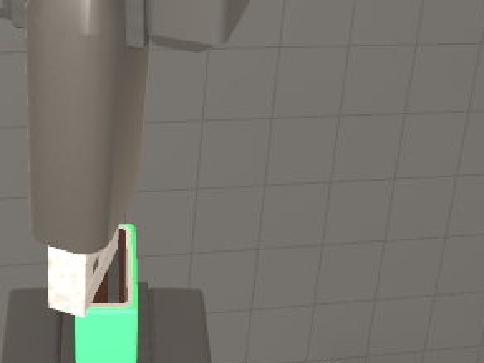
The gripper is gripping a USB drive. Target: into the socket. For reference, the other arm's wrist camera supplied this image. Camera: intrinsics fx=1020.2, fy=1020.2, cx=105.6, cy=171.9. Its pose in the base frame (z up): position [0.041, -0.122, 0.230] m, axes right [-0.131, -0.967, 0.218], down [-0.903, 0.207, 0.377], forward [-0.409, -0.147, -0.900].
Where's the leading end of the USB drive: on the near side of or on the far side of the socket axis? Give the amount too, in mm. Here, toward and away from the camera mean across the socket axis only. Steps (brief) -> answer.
Leading end at (84, 277), socket at (106, 264)
Gap along the axis ≈ 0.4 mm
Pushed straight in, it lands at (84, 279)
Its miss has a component of 14.0 px to the near side
Scale that way ≈ 6.05 px/mm
Offset = 14.0 / 6.05 = 2.3 mm
Final answer: 2.3 mm to the near side
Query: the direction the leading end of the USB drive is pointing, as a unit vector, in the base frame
[-0.94, 0.08, -0.34]
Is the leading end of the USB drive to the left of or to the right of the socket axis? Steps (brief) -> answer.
Leading end at (84, 277), socket at (106, 264)
Gap along the axis ≈ 0.4 mm
Pushed straight in, it lands at (84, 279)
Its miss has a component of 22.1 px left
Scale that way ≈ 8.32 px/mm
Offset = 22.1 / 8.32 = 2.7 mm
Final answer: left
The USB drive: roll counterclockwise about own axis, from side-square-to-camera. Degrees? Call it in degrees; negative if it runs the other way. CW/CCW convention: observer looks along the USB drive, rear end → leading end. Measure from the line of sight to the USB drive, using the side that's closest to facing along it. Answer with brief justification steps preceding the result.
Across its leading end, its midline runs from (66, 271) to (101, 282)
Square to the camera, that would run from (65, 276) to (102, 277)
So it's rolled about 19° clockwise
Final answer: -19
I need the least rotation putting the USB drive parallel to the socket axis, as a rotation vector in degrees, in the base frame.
[0, 2, 1]
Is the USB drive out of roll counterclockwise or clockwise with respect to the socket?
clockwise
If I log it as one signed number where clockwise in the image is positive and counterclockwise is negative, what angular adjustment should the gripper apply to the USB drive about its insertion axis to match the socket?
-20°
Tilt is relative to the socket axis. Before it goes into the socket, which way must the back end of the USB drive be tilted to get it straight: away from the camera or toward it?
The back end must be tilted 2° away from the camera.
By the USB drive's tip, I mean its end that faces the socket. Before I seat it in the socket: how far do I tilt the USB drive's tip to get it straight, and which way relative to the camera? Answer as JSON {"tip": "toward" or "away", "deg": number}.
{"tip": "toward", "deg": 2}
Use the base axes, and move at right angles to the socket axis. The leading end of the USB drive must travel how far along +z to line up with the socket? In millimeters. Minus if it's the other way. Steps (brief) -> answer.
Move right ≈ 2.7 mm, along [-0.13, -0.97, 0.20]
Move to the far side ≈ 2.3 mm, along [0.28, -0.23, -0.93]
z: 2.7 × 0.2 + 2.3 × -0.93 = -1.6 mm
Final answer: -1.6
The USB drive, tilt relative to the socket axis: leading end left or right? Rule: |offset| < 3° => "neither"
neither
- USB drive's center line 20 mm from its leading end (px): (87, 151)
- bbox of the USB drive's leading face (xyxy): [47, 237, 118, 319]
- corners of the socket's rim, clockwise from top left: (86, 228), (125, 228), (127, 303), (84, 303)
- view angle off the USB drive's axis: 41°
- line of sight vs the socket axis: 44°
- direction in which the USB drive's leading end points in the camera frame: [-0.03, 0.73, 0.68]
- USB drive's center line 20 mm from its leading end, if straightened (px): (81, 147)
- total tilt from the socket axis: 3°
